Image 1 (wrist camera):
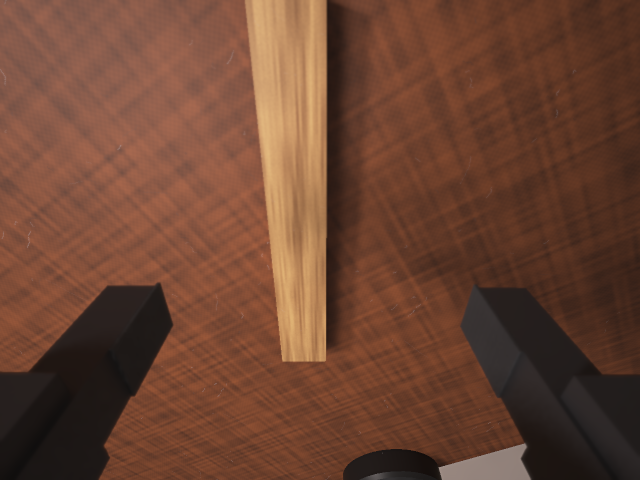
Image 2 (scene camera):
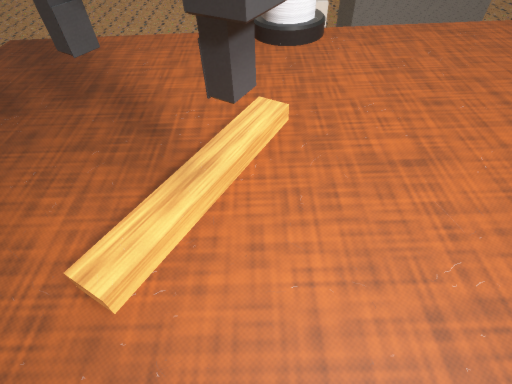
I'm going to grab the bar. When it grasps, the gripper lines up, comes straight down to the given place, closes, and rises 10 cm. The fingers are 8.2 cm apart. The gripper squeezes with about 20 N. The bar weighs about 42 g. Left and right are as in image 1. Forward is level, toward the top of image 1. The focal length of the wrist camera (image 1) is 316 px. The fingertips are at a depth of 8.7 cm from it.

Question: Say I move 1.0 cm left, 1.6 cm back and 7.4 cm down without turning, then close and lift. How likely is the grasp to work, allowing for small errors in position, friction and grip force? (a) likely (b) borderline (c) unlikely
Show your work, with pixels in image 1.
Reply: Open fingertips: [216, 227] and [380, 228]
Their height above the table: 0.6 cm
Way in: clear.
The fingers overlap it by 0.8 cm from their tips.
Width at the pads: 2.7 cm
Once gripped, the pads press on it head-on.
Weight: about 42 g
Center of mass: [298, 226], 0.2 cm horizontally from the middle of where it's gripped
The pads can hold that.
Answer: a
